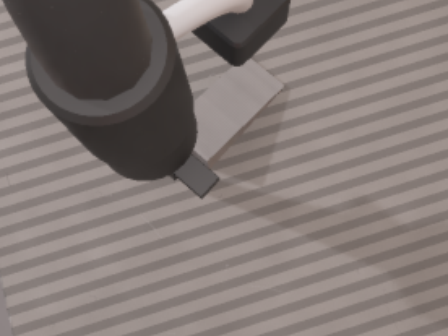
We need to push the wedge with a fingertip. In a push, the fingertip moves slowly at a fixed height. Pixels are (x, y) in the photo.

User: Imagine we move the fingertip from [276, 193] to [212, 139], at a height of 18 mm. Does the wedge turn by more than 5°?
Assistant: Yes.
